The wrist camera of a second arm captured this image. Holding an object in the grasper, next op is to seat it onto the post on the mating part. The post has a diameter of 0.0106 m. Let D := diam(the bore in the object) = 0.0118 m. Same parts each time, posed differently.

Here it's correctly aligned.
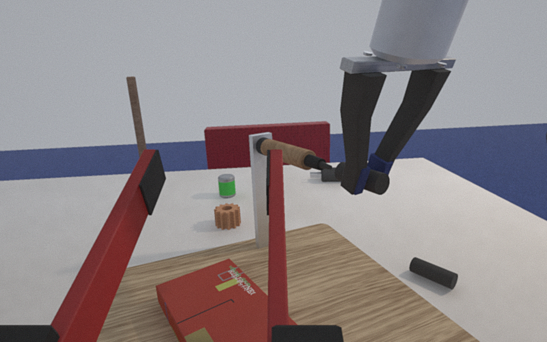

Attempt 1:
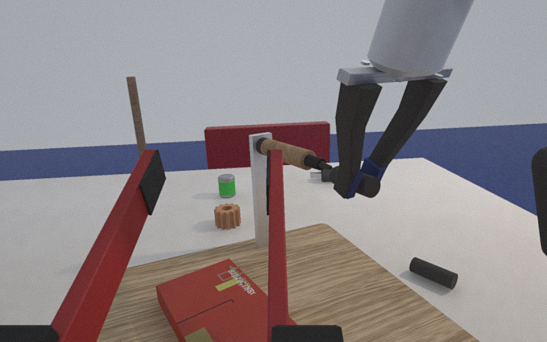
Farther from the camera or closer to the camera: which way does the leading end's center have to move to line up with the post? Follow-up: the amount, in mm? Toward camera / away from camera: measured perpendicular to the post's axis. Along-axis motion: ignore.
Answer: 2.3 mm closer

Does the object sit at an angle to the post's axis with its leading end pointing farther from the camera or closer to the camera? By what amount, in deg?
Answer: 6° farther
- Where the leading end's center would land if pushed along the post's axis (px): (331, 172)
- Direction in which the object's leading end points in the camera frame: [-0.45, -0.21, 0.87]

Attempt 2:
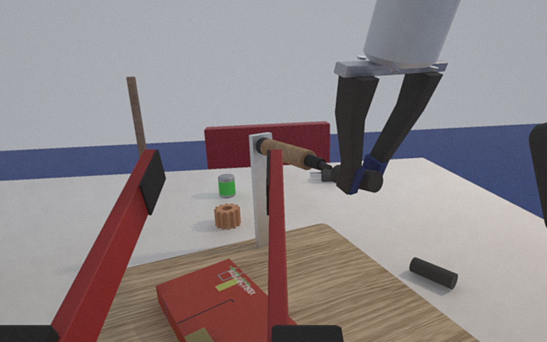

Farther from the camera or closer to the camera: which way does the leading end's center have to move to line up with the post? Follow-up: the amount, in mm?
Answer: 3.1 mm closer

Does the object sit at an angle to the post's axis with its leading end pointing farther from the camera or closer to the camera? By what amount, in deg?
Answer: 4° farther
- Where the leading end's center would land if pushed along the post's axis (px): (332, 172)
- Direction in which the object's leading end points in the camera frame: [-0.51, -0.14, 0.85]

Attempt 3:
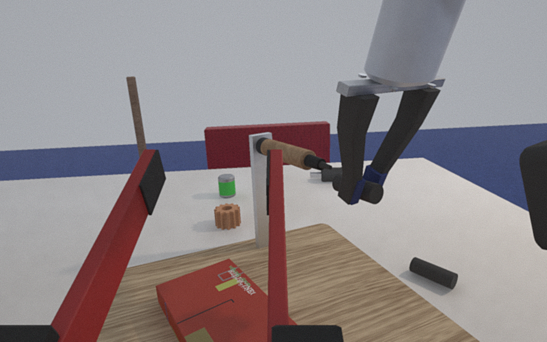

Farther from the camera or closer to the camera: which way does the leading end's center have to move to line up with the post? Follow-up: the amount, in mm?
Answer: 10.8 mm closer

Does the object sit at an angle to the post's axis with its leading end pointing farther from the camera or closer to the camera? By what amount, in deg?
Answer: 1° farther
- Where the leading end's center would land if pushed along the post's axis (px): (336, 181)
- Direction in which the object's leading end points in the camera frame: [-0.54, -0.20, 0.82]

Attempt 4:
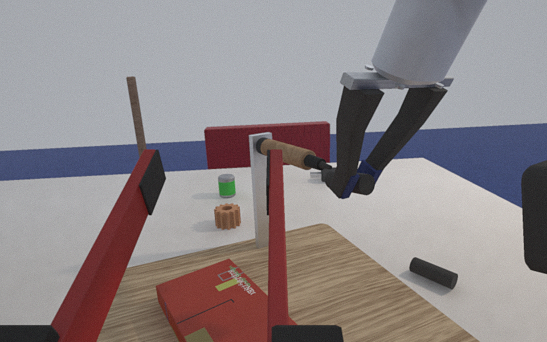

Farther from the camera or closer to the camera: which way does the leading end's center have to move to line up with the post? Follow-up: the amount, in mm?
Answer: 4.2 mm closer

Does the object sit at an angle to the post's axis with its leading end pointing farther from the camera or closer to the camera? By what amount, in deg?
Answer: 7° farther
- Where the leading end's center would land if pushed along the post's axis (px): (330, 178)
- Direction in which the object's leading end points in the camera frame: [-0.48, -0.08, 0.87]

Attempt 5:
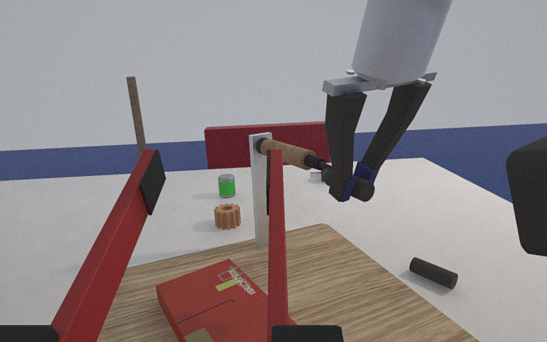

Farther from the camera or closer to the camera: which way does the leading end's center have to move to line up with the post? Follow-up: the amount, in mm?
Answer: 3.6 mm closer

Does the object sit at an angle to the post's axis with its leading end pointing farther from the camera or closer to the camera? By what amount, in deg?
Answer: 1° farther
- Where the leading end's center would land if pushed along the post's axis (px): (331, 176)
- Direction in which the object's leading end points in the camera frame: [-0.51, -0.26, 0.82]
